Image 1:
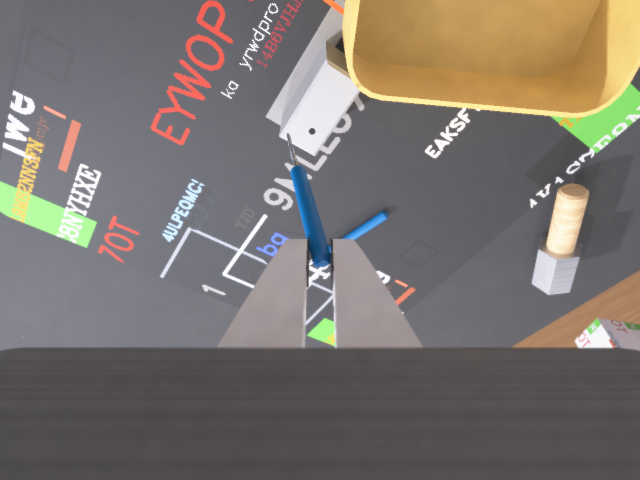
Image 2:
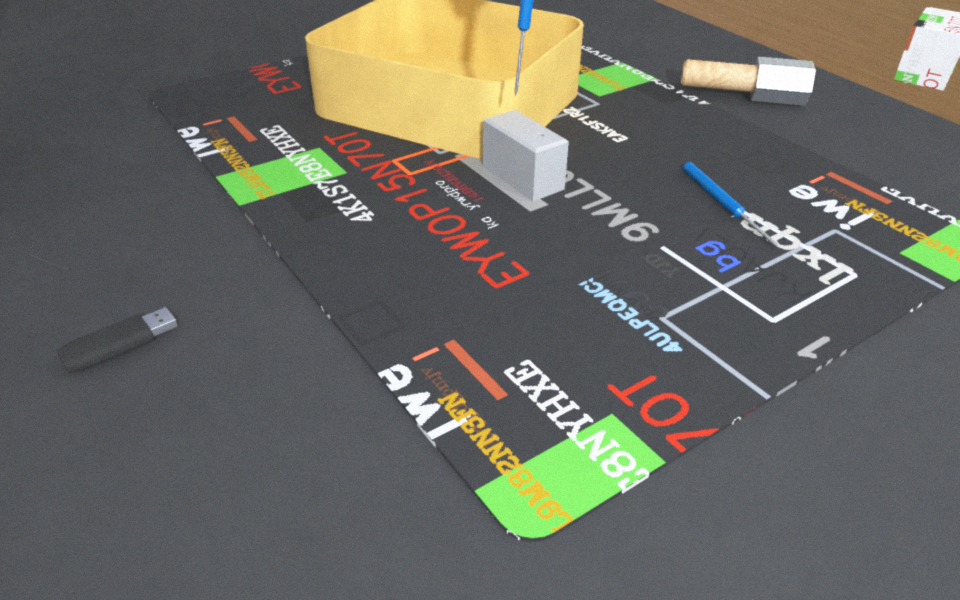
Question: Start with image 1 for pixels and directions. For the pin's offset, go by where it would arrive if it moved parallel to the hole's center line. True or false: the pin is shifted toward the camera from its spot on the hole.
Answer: True
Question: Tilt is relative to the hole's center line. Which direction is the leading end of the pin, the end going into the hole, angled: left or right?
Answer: left
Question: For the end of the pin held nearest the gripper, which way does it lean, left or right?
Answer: right
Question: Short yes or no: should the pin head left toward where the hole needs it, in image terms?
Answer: No
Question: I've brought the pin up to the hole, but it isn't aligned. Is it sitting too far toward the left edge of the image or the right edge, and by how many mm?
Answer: The left edge, 13.3 mm
